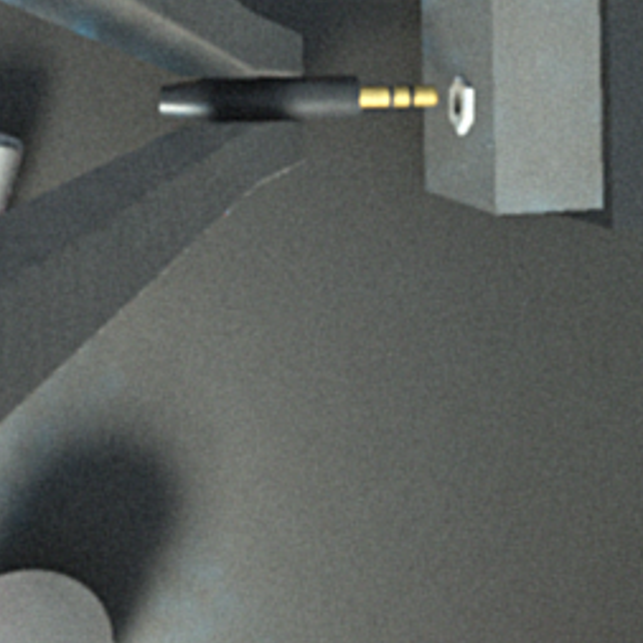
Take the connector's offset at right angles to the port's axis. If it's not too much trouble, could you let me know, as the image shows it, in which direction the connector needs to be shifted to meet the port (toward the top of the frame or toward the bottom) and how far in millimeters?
Toward the bottom of the frame, 1.6 mm
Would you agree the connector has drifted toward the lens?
No
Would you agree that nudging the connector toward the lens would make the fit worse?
No
